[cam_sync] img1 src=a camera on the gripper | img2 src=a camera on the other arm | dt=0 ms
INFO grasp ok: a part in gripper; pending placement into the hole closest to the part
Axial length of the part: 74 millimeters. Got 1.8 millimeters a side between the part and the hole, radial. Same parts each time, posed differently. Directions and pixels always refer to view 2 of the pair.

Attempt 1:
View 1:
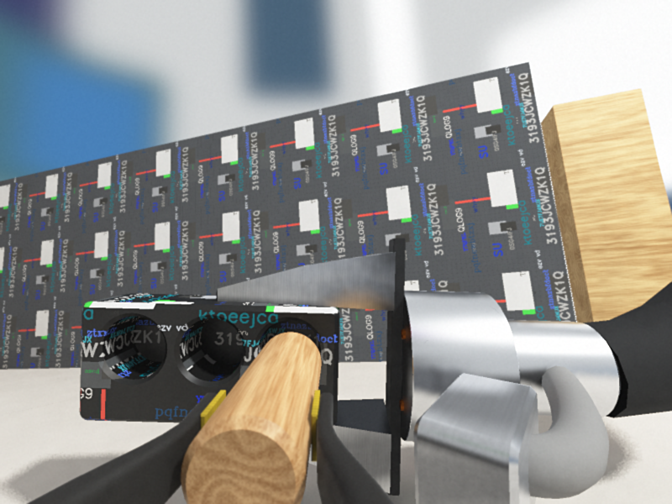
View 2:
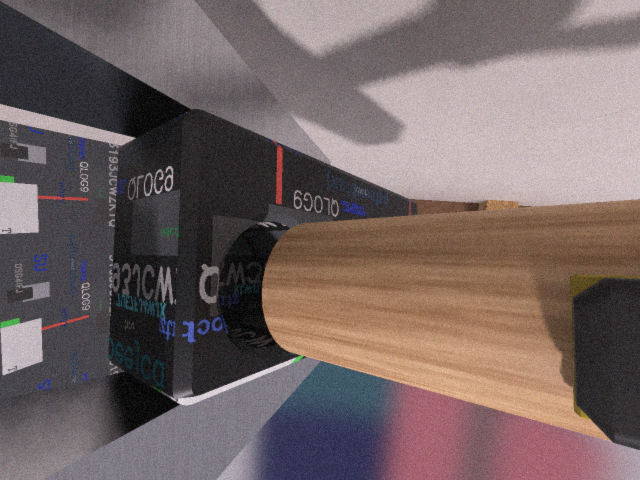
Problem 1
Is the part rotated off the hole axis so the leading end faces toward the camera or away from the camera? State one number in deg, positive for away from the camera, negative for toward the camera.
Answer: 0
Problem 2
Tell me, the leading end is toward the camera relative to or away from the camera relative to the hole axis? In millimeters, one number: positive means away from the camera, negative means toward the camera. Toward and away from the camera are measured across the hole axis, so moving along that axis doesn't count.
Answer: -2.7
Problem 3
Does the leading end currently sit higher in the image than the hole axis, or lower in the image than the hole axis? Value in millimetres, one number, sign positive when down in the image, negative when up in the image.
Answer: 0.0

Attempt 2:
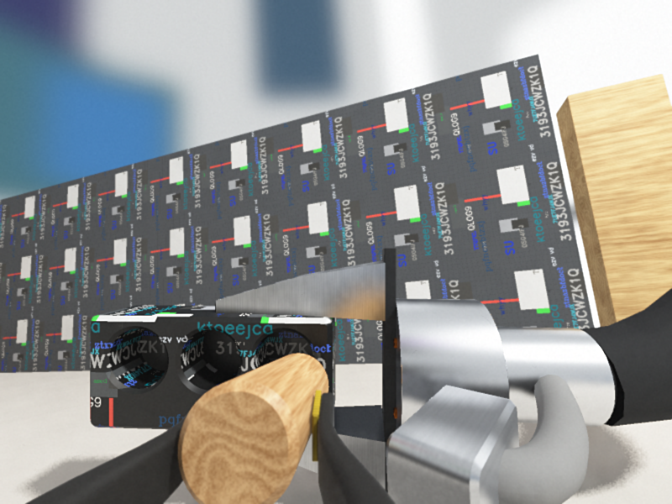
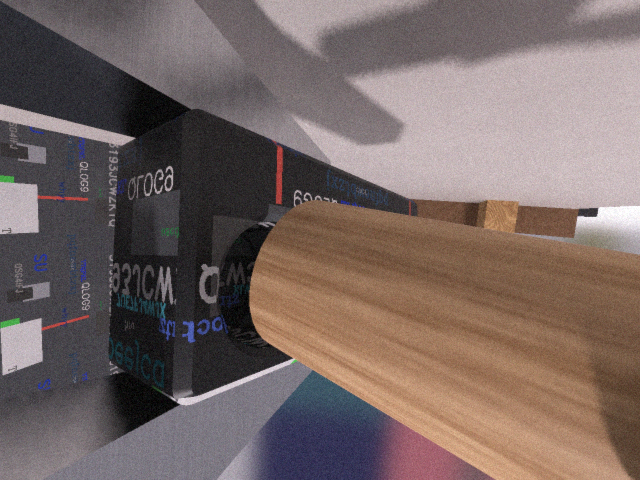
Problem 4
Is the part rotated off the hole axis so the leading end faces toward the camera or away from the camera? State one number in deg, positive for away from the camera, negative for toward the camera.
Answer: -2
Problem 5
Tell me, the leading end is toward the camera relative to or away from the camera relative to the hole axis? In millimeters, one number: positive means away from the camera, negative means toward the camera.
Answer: -10.4
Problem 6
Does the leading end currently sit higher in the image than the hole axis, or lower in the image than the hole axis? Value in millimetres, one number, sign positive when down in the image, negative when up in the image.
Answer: -2.9

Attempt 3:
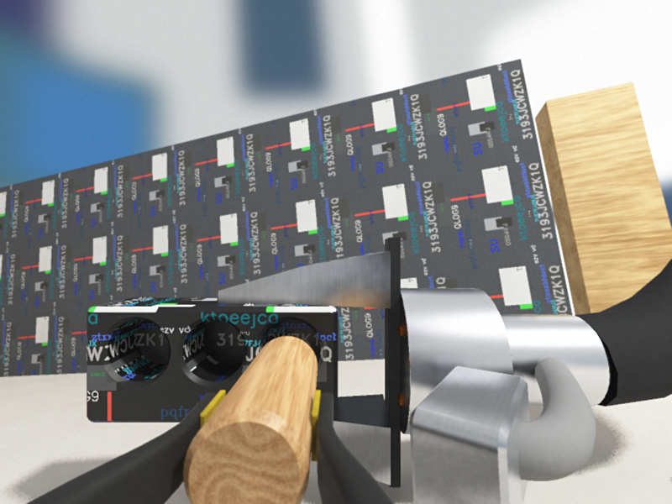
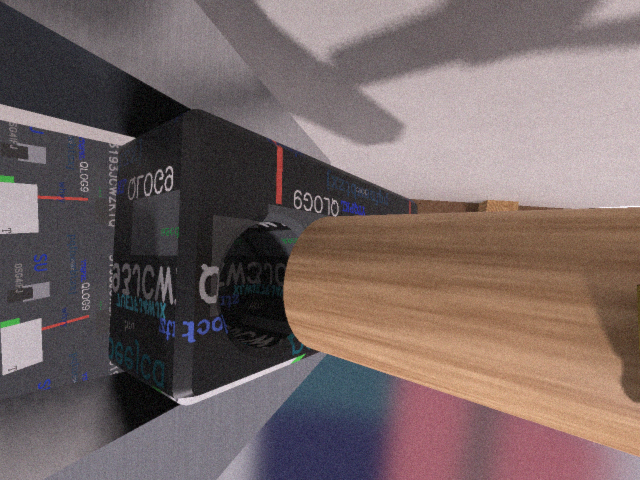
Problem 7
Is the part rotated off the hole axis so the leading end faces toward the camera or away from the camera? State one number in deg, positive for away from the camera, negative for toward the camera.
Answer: +2
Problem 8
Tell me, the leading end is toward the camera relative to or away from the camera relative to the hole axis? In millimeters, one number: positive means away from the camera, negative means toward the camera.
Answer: -1.4
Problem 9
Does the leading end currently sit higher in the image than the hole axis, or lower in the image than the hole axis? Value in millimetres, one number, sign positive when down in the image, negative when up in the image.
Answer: -1.5
